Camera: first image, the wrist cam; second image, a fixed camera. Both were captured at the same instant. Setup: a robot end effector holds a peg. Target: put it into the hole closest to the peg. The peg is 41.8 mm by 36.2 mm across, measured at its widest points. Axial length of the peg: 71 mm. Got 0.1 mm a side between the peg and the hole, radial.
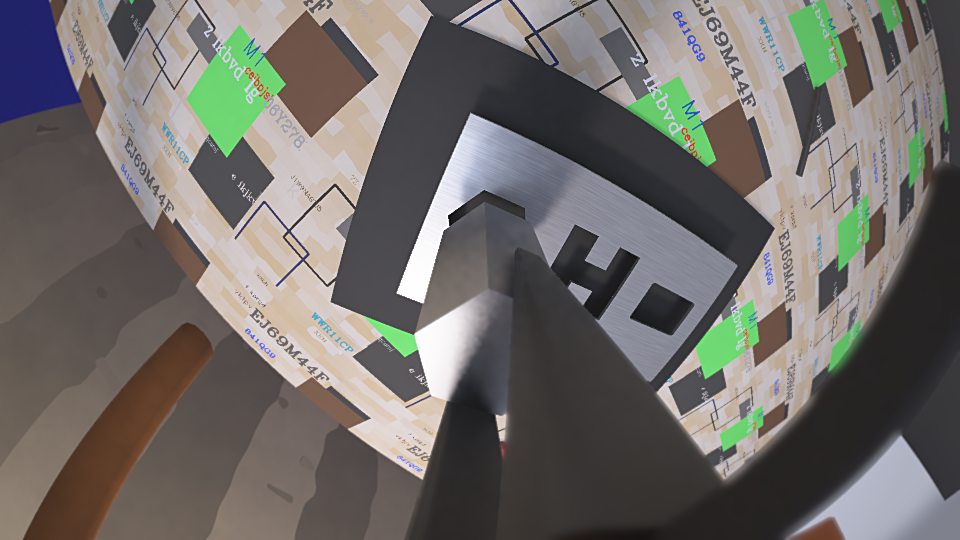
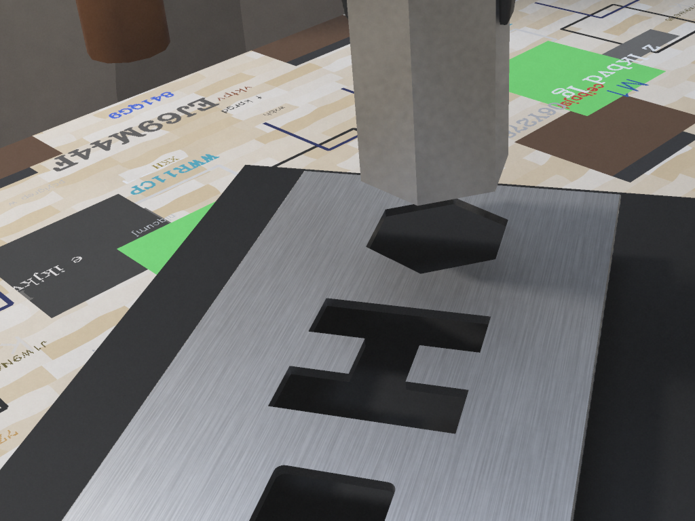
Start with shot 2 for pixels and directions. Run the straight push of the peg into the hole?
Yes. It's lined up and straight, so slide it straight in.
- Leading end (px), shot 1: (489, 249)
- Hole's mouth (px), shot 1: (488, 232)
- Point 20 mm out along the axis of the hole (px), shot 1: (489, 248)
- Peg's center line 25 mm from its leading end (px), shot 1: (491, 276)
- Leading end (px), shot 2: (435, 167)
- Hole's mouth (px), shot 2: (437, 233)
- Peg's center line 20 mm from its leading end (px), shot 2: (433, 99)
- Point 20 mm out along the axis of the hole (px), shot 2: (435, 170)
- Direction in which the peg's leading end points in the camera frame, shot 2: [0.08, 0.84, 0.53]
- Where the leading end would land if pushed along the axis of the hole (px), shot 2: (437, 232)
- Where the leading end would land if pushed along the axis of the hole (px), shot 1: (488, 232)
